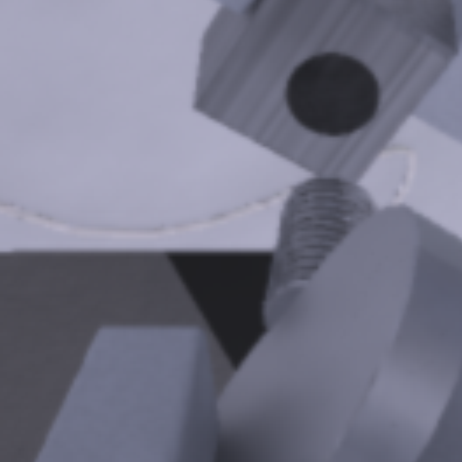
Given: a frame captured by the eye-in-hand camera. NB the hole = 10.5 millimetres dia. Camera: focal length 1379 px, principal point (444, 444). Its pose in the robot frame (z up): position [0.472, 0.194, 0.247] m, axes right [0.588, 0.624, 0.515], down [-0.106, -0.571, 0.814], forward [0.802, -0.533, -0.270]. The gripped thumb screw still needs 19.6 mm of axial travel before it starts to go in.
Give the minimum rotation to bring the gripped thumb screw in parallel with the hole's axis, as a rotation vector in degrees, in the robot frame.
[-1, 4, -1]

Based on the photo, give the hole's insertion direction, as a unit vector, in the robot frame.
[0.61, 0.00, -0.80]

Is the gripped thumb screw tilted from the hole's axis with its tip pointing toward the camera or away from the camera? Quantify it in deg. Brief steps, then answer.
If it were straight, the gripped thumb screw would be seen about 36° from end-on
It's seen about 35° from end-on
Its tail end leans 36 - 35 = 1° toward the camera, so its tip points away from the camera
Answer: 1 deg away

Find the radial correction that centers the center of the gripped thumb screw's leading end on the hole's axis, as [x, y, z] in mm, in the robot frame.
[-0.7, 1.6, -0.6]

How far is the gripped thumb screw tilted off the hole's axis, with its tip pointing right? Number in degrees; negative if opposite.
4

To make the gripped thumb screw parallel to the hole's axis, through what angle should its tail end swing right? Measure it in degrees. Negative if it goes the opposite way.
4

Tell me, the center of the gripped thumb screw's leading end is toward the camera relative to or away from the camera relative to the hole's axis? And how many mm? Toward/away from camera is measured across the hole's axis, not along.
1.8 mm away

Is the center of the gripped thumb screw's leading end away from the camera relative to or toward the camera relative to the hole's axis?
Away

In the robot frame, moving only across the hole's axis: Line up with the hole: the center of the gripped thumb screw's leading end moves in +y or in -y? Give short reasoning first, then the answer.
Move right ≈ 0.1 mm, along [0.65, 0.57, 0.50]
Move away from the camera ≈ -1.8 mm, along [0.46, -0.82, 0.35]
y: 0.1 × 0.57 + -1.8 × -0.82 = 1.5 mm
Answer: +y
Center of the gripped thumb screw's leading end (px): (331, 214)
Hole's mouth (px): (333, 95)
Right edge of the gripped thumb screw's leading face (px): (378, 217)
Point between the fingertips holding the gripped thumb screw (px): (299, 383)
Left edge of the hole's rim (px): (285, 94)
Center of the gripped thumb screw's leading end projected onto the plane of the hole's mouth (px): (331, 109)
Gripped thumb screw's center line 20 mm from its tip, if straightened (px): (330, 344)
